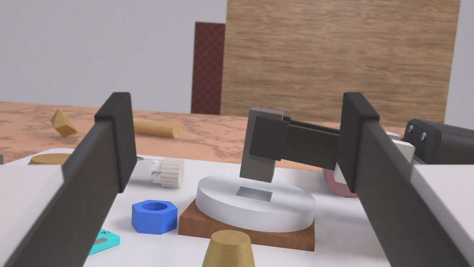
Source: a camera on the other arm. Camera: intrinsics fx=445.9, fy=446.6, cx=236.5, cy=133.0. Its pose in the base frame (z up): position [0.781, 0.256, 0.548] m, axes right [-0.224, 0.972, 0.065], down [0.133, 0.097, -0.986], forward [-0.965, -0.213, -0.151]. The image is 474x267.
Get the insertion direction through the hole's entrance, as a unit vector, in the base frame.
[0.01, -0.08, -1.00]
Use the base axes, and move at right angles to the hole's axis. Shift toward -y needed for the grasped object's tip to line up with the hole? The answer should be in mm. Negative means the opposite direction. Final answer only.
-0.3
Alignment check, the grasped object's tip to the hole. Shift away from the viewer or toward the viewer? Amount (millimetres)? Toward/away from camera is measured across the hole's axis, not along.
Hard to tell from this view: somewhere between 6.0 mm toward and 5.0 mm away. A closer look or another angle would help.
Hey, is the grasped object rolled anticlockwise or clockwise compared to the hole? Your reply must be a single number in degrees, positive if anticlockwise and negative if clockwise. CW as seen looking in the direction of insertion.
0.0
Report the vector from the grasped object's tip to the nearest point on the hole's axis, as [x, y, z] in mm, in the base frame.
[-0.2, 0.3, 0.0]
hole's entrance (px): (254, 193)
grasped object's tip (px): (256, 176)
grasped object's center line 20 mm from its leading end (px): (261, 147)
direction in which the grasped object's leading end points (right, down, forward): [-0.15, 0.98, 0.16]
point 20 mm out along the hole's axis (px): (259, 165)
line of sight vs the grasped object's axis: 75.7°
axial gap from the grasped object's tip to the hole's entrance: 12.1 mm
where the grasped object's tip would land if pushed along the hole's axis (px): (254, 193)
